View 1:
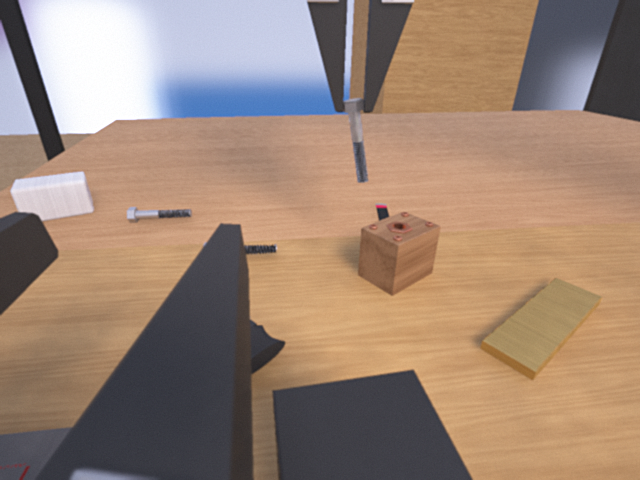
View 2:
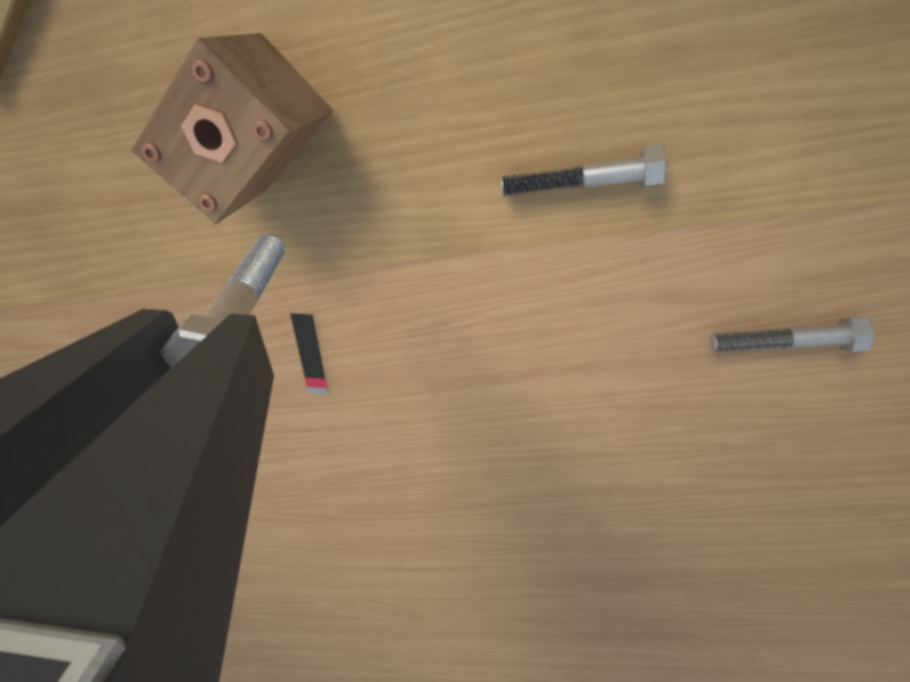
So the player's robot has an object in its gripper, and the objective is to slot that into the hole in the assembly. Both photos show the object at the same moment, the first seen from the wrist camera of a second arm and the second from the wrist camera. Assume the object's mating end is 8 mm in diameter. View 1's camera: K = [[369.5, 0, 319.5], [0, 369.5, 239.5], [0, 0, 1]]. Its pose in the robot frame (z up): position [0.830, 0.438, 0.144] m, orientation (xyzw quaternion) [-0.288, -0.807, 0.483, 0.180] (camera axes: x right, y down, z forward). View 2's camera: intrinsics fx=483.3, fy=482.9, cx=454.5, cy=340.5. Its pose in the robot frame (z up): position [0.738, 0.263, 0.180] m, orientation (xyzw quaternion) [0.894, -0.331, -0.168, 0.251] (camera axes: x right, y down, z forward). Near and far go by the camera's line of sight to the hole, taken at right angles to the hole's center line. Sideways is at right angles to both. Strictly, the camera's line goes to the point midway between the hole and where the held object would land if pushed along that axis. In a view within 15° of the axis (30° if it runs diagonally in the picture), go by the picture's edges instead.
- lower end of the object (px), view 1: (363, 181)
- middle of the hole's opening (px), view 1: (399, 226)
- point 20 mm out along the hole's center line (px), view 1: (403, 197)
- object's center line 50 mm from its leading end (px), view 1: (353, 106)
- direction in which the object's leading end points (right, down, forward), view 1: [0.17, 0.88, 0.45]
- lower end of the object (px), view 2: (271, 246)
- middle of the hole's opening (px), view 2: (207, 134)
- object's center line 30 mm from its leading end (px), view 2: (237, 300)
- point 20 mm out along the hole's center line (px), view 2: (165, 151)
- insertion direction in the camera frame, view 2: [0.13, -0.56, 0.82]
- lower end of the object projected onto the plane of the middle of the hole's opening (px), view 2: (301, 219)
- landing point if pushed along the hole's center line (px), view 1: (360, 210)

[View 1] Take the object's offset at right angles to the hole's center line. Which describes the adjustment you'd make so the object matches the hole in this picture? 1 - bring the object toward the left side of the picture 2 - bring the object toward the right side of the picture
2

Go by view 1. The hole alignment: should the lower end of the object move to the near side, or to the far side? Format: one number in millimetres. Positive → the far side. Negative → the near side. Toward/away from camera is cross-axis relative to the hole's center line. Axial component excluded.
-21.4

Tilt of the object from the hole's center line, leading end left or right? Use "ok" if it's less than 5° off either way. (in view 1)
right
